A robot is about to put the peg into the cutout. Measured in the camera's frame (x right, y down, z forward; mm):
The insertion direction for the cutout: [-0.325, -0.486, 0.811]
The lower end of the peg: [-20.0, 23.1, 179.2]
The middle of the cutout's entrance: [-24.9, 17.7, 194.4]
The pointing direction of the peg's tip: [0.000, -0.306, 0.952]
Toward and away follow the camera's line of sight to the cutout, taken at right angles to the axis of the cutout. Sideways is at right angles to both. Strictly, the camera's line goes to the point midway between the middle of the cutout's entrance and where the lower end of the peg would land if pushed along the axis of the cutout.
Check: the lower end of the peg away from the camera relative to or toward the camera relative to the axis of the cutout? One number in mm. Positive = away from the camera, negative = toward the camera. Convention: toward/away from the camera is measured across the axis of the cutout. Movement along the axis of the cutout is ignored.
-3.2
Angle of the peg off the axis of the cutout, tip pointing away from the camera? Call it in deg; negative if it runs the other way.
18
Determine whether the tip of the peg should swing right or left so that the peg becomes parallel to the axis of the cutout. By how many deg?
15° left
